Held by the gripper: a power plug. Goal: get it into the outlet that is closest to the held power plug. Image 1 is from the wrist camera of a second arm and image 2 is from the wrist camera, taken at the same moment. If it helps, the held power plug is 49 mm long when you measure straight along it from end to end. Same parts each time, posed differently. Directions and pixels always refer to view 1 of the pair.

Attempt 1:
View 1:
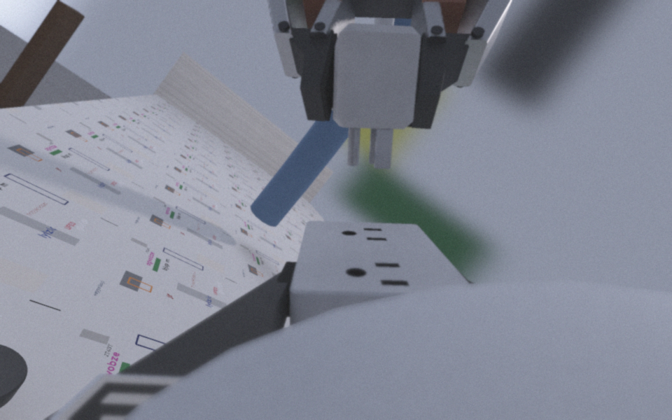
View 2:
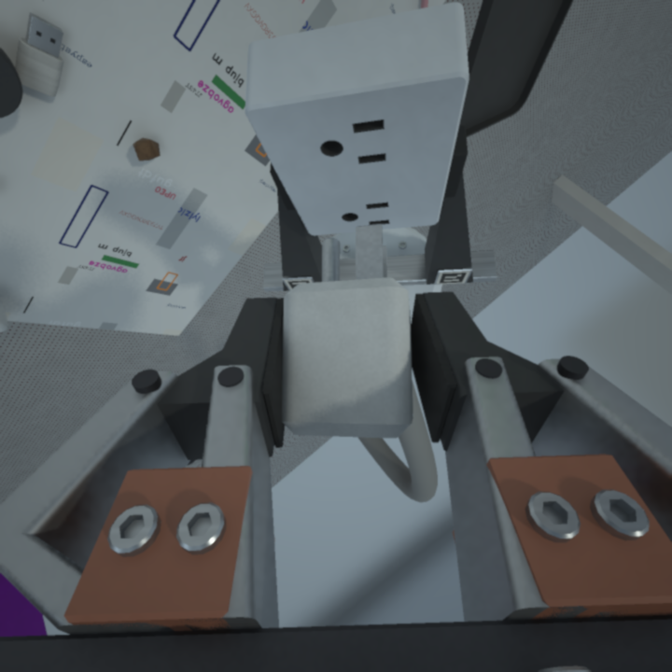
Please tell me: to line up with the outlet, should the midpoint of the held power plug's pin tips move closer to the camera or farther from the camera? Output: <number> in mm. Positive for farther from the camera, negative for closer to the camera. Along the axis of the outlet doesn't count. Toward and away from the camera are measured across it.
-1.7
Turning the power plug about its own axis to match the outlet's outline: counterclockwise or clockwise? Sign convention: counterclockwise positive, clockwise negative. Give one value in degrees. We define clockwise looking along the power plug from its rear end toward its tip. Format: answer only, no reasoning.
-3
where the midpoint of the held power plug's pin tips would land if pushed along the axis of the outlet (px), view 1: (362, 232)

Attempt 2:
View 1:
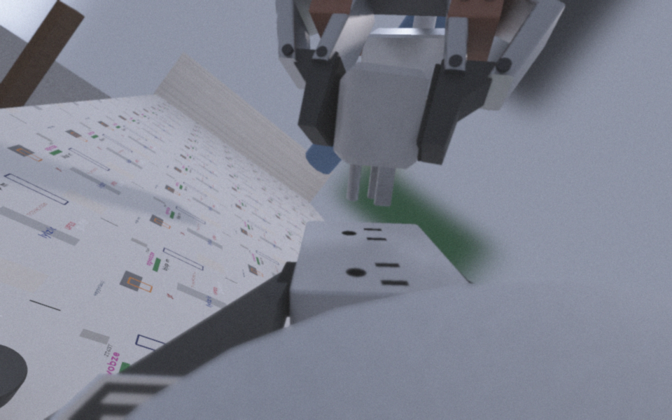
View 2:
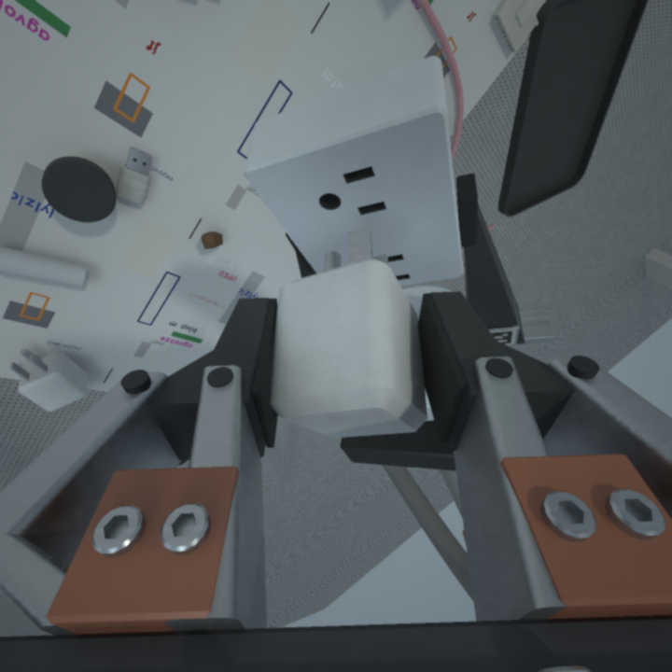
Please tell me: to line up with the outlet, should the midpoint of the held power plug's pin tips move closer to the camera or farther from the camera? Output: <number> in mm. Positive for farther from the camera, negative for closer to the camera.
4.2
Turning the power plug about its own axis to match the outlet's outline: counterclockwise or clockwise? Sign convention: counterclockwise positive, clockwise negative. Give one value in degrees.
-5
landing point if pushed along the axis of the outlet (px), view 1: (363, 236)

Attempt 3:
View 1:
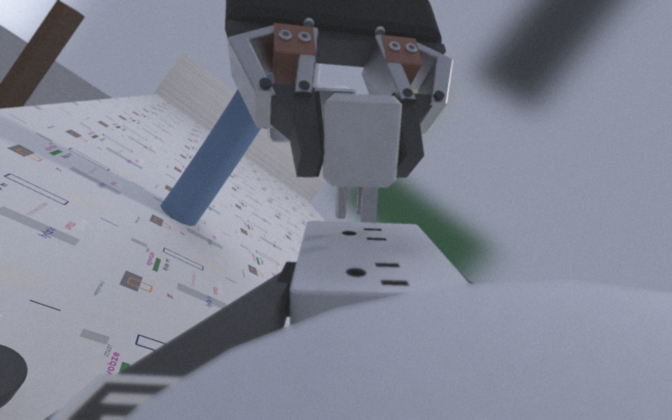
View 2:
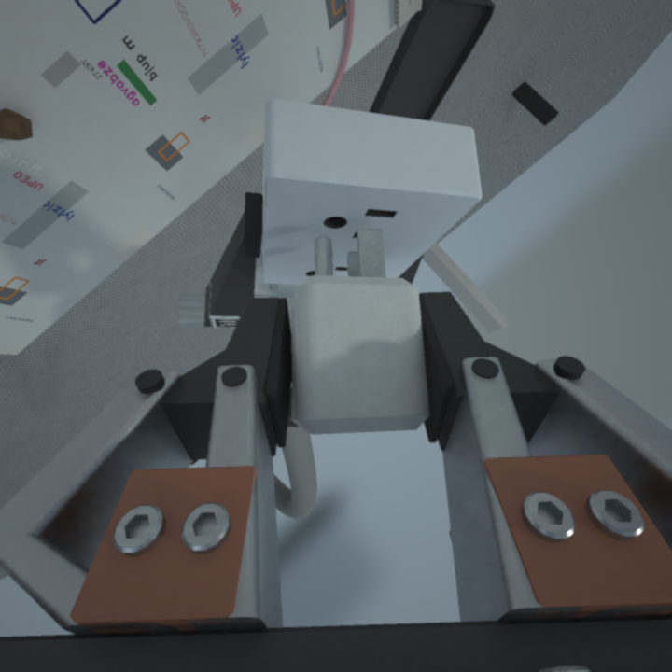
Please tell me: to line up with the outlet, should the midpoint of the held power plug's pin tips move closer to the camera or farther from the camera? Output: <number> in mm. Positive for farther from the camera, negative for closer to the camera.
-1.6
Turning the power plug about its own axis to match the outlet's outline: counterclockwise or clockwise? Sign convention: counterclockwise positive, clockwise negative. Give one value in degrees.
-3
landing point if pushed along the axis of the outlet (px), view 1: (353, 231)

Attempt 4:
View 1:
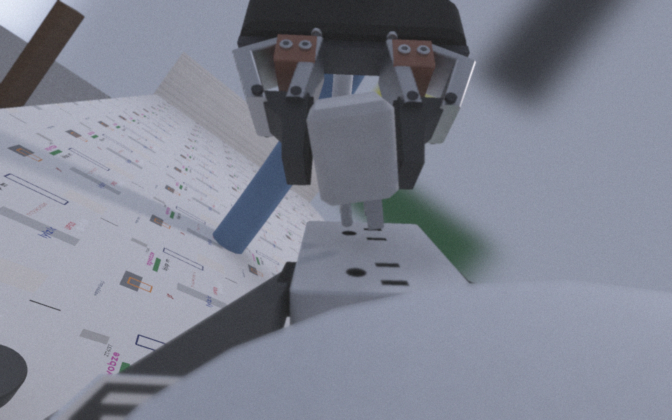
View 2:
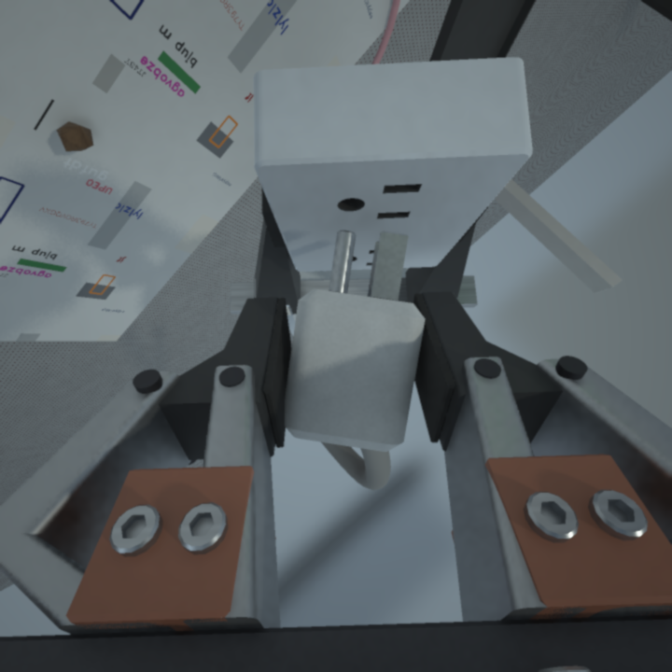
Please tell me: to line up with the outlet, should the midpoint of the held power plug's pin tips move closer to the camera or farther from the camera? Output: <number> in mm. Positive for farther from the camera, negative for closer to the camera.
4.2
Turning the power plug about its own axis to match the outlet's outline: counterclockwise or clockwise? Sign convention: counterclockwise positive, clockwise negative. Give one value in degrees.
0
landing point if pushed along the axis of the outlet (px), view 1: (360, 236)
